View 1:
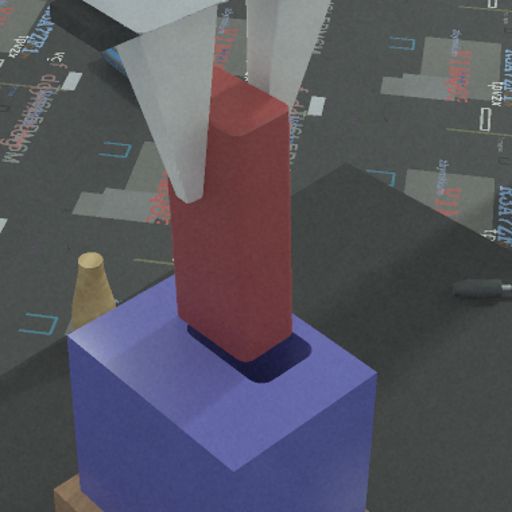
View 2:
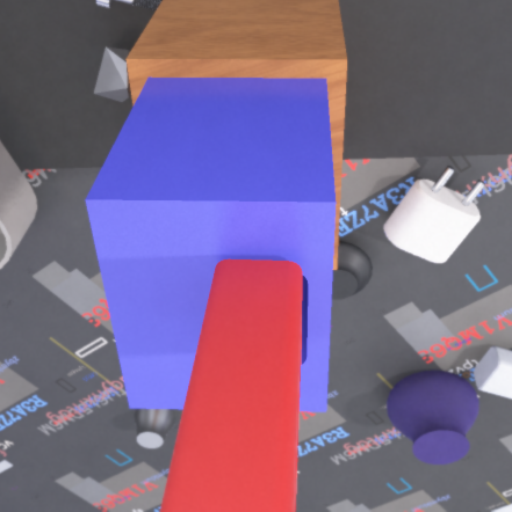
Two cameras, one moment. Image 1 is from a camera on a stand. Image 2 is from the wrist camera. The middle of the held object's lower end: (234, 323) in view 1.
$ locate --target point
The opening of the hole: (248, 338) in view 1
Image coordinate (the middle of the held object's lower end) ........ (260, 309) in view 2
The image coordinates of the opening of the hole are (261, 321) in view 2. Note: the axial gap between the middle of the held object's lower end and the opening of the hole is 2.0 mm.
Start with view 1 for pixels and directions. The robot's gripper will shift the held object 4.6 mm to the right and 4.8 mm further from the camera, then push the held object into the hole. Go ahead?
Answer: No. That move goes the wrong way. Tilt the held object's tail end 2° to the right, pivoting on its tip. Move the held object 4.6 mm to the right and 4.8 mm nearer to the camera. Then slide it straight in.
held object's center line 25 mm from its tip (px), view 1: (231, 262)
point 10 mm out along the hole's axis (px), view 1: (249, 314)
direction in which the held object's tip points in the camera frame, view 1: [0.02, 0.82, 0.57]
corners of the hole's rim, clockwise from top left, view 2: (211, 269), (308, 270), (306, 368), (219, 367)
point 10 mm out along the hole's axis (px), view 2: (259, 350)
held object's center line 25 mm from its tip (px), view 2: (250, 385)
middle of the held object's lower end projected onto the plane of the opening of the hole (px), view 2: (260, 303)
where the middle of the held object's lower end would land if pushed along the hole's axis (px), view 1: (234, 328)
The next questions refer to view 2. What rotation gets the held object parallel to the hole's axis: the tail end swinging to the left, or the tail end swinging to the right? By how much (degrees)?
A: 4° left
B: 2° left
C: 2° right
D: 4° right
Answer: C
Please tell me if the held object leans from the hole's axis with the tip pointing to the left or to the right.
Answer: right
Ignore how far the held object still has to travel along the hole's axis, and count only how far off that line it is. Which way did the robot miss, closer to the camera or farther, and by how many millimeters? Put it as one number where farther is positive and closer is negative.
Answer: -6.6 mm
